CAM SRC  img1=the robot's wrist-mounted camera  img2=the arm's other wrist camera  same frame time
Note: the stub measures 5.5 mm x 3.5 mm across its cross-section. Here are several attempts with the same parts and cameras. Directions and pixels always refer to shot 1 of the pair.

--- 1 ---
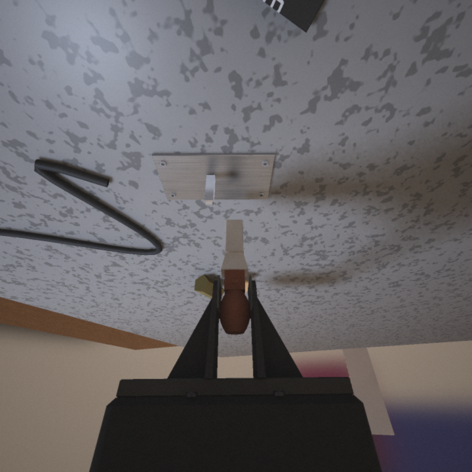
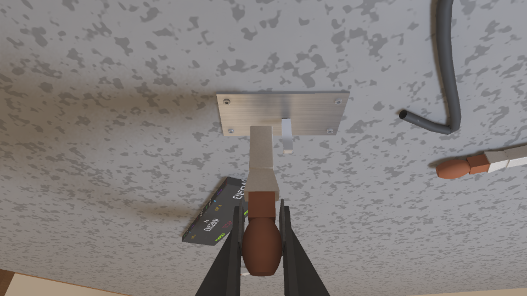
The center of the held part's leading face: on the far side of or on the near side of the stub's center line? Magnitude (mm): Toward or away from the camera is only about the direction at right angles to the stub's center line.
18 mm to the far side
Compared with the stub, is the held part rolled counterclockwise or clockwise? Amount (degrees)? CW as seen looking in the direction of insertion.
0 degrees
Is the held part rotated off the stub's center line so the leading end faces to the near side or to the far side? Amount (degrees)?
0 degrees
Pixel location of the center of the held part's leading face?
(234, 223)
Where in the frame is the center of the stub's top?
(208, 203)
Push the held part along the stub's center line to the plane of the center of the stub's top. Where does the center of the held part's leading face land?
(234, 223)

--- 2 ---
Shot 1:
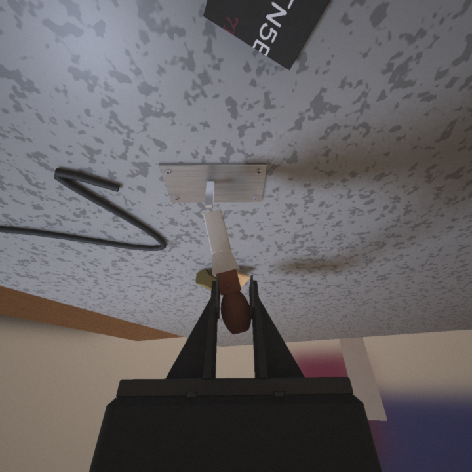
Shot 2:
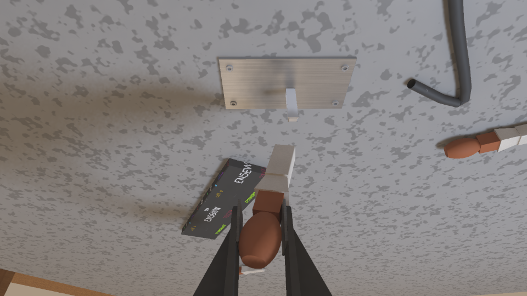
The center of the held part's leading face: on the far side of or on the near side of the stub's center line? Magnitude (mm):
11 mm to the near side
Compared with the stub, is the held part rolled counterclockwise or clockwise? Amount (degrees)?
5 degrees counterclockwise
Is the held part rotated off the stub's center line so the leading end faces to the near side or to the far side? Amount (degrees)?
16 degrees to the near side
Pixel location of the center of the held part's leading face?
(213, 214)
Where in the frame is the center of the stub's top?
(208, 207)
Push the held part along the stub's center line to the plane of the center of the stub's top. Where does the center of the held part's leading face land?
(214, 197)

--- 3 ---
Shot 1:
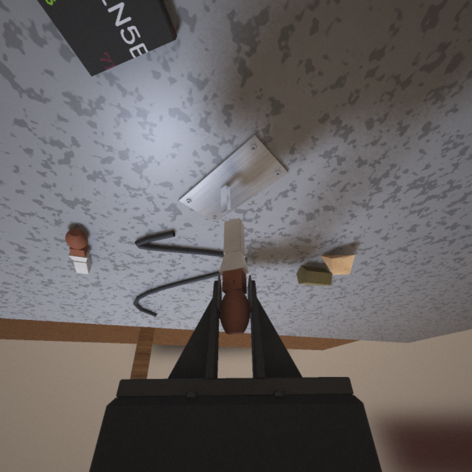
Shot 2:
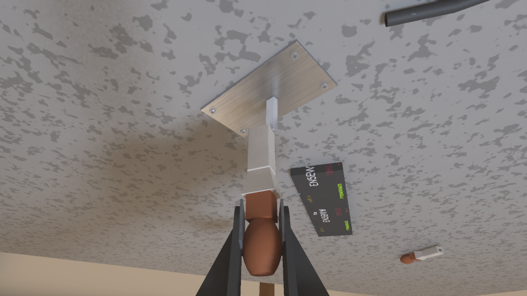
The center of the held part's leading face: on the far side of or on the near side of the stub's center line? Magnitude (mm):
7 mm to the far side
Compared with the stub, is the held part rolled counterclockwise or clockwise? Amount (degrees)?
22 degrees clockwise
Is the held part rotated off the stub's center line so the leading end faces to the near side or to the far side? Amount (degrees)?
1 degree to the near side
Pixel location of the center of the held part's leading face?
(234, 223)
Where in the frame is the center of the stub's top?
(225, 212)
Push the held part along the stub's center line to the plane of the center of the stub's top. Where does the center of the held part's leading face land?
(234, 218)

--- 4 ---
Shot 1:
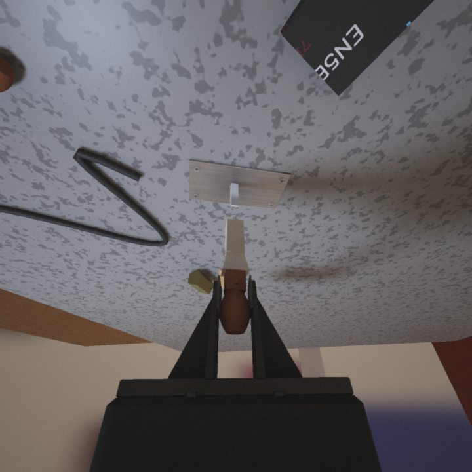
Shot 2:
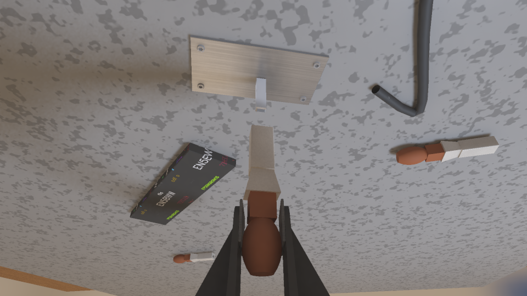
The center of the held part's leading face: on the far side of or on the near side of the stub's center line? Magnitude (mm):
0 mm
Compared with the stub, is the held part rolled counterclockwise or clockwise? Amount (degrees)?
0 degrees
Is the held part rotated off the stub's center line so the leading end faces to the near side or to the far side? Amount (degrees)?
0 degrees
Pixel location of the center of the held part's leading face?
(234, 223)
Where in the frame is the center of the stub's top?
(234, 207)
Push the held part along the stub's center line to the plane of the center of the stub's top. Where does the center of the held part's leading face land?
(234, 207)
